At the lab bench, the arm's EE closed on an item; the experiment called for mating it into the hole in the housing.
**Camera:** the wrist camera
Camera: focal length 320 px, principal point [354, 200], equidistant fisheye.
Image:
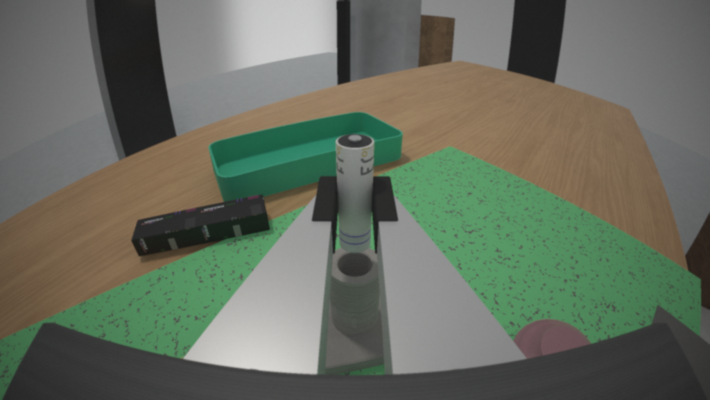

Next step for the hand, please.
It's lined up and straight, so push it straight in.

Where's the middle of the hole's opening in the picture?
[354, 263]

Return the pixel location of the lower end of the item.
[354, 242]

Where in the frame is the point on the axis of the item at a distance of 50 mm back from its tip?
[354, 140]

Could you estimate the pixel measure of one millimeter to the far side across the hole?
1.4

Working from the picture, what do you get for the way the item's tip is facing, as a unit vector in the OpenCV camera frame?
[0.00, 0.83, 0.55]

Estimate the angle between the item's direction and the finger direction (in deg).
90 degrees

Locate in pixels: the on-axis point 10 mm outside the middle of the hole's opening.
[354, 247]

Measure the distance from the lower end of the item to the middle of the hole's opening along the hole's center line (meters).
0.0130 m
